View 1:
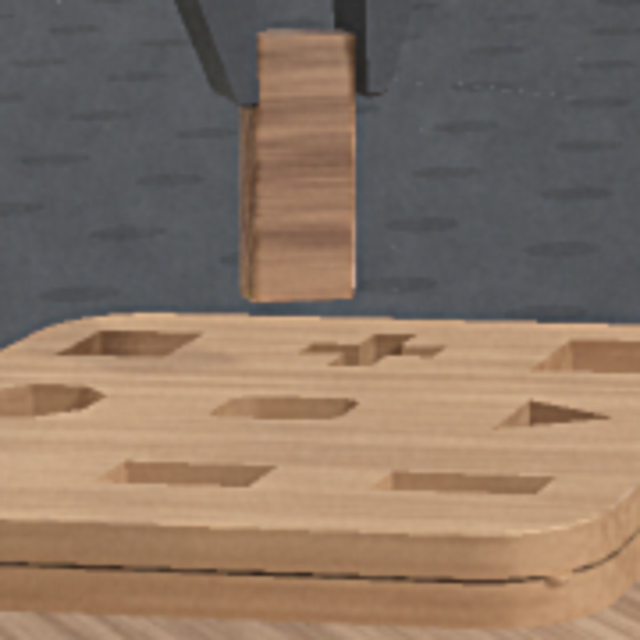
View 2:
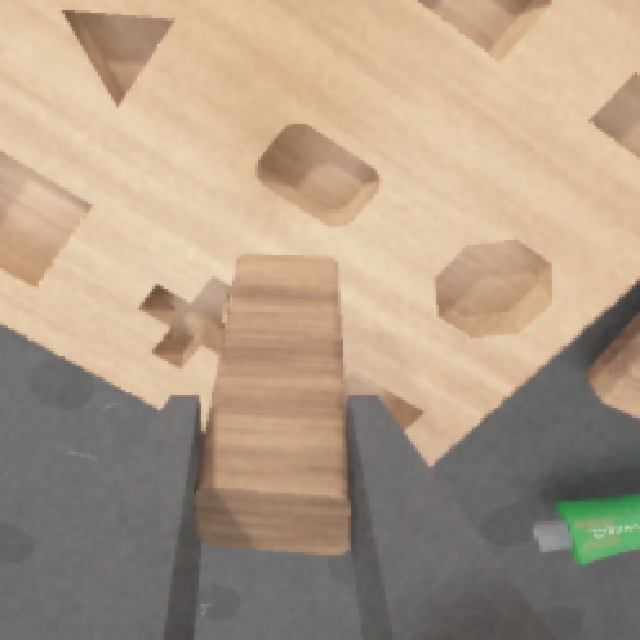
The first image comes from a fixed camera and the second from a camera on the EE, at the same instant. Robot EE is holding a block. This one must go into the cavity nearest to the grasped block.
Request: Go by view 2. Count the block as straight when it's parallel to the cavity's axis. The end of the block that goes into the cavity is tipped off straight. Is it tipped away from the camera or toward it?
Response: toward

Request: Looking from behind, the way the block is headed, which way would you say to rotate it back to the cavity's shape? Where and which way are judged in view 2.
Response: Clockwise.

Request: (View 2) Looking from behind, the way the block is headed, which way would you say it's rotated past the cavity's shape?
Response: Counterclockwise.

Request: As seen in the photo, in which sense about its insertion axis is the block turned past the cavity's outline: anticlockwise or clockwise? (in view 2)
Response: anticlockwise

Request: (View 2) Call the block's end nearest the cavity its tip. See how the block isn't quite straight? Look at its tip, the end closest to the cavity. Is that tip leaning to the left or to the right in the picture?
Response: Right

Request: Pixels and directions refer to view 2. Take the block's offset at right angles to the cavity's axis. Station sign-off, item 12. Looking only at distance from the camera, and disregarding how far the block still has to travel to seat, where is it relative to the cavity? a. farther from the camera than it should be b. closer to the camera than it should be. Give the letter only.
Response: a

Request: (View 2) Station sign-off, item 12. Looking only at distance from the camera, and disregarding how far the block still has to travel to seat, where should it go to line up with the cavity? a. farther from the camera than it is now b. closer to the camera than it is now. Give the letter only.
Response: b

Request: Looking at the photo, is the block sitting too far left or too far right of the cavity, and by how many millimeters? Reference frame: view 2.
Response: Too far left, 7 mm

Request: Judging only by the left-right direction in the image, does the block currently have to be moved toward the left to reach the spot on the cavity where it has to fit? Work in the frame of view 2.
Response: No
